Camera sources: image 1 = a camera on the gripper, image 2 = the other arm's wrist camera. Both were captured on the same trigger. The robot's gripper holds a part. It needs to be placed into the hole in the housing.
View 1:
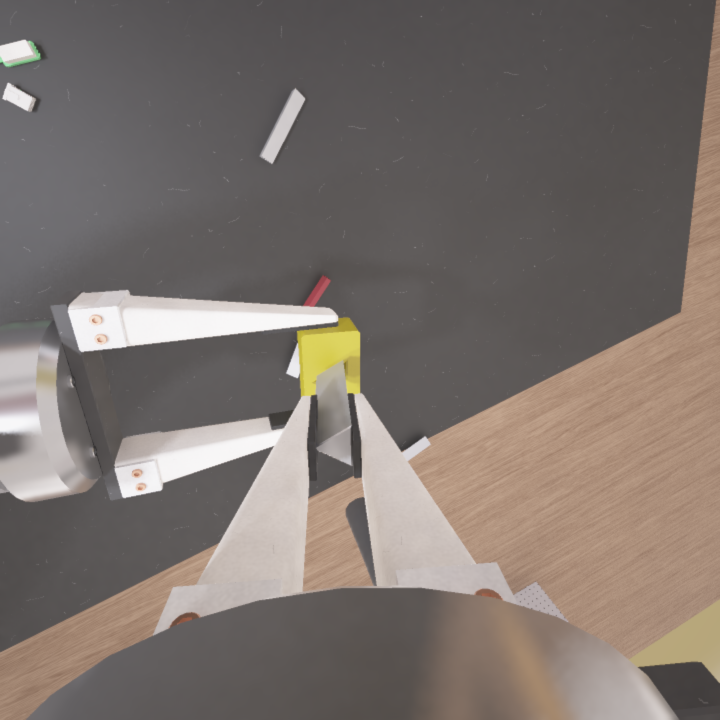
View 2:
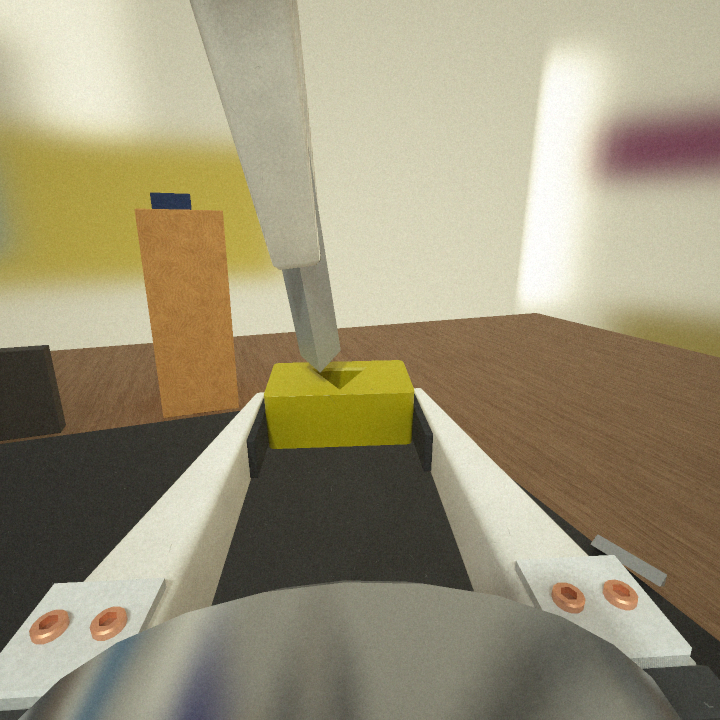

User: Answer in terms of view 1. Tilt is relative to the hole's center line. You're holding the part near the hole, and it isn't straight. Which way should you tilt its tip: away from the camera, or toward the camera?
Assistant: toward

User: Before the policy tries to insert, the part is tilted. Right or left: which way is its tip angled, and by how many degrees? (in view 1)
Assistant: Right, 7 degrees

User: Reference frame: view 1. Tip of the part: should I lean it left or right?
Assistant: Left.

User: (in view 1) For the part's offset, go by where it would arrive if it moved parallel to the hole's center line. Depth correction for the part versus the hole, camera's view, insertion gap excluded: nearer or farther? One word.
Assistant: farther
